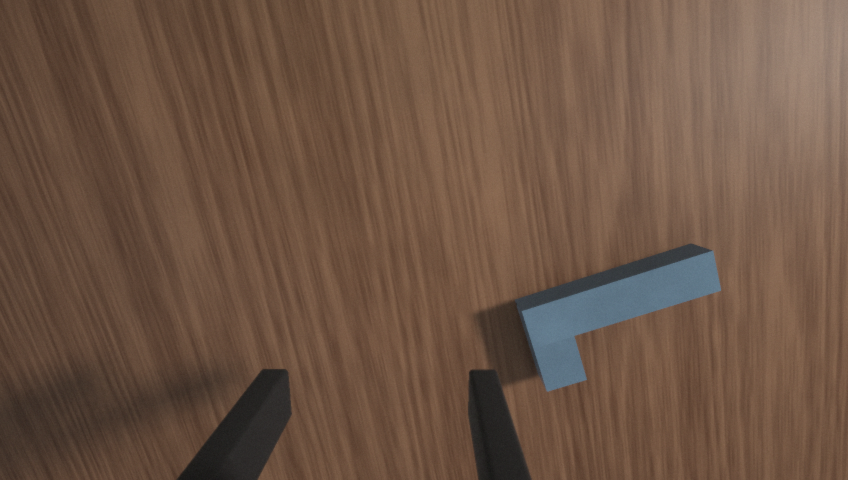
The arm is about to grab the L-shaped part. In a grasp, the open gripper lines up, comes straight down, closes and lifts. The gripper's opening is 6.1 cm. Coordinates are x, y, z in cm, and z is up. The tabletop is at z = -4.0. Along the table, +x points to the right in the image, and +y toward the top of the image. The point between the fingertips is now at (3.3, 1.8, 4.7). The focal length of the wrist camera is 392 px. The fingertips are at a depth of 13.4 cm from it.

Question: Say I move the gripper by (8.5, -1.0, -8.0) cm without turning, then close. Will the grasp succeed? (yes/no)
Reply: no

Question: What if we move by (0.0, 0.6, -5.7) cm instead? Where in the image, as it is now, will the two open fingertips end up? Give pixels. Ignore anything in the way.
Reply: (330, 311) and (456, 311)

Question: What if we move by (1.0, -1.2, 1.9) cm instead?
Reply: (305, 466) and (507, 467)

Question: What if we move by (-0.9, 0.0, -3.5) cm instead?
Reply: (297, 344) and (438, 344)

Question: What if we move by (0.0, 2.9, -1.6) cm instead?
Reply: (299, 296) and (465, 296)

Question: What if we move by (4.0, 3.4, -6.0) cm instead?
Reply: (412, 254) and (541, 254)

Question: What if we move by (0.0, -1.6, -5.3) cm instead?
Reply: (330, 357) and (456, 357)
